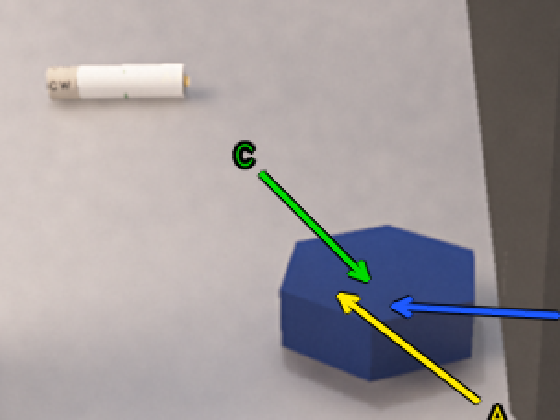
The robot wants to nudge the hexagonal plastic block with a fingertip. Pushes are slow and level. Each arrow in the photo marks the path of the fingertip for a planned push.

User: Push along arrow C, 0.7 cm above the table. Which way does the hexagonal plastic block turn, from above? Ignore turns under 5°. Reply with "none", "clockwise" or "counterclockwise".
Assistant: none
